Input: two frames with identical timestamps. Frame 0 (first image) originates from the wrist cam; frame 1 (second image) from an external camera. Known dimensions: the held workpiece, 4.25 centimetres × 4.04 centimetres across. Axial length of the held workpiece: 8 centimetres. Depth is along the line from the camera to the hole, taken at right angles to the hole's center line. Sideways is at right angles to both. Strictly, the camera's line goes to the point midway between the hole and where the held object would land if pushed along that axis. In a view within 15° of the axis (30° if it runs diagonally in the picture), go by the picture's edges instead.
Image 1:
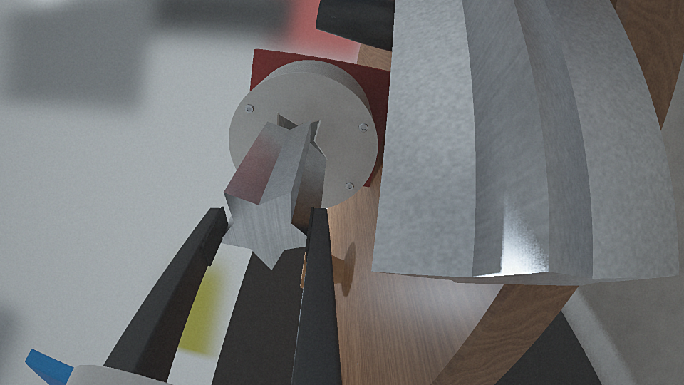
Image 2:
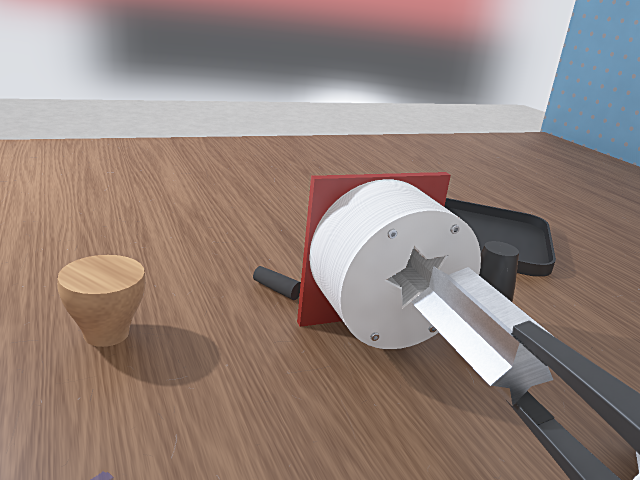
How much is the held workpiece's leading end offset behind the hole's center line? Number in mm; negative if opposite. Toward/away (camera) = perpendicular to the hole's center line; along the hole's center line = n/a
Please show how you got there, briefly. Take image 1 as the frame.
Image 1: tip at (291, 148), hole at (295, 143)
Image 2: tip at (442, 292), hole at (418, 277)
Let g be the gap along the axis, d the offset away from image 1's camera, and s the offset to the right in image 1
s ≈ -1.3 mm
In image 1 it looks 3.7 mm out along the axis: 0.41 g + 0.91 d + 0.01 s = 3.7
In image 2 it looks 17.2 mm out along the axis: 0.69 g - 0.63 d + 0.37 s = 17.2
Solving: g = 20.8 mm, d = -5.3 mm
So: -5.3

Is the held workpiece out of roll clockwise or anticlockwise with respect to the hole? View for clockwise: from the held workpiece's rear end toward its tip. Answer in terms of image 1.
Anticlockwise
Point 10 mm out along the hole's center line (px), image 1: (293, 149)
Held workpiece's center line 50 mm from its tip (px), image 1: (276, 191)
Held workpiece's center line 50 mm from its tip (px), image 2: (491, 337)
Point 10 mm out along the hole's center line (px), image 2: (426, 284)
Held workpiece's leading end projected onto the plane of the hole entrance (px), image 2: (425, 276)
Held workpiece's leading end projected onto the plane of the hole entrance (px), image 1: (295, 136)
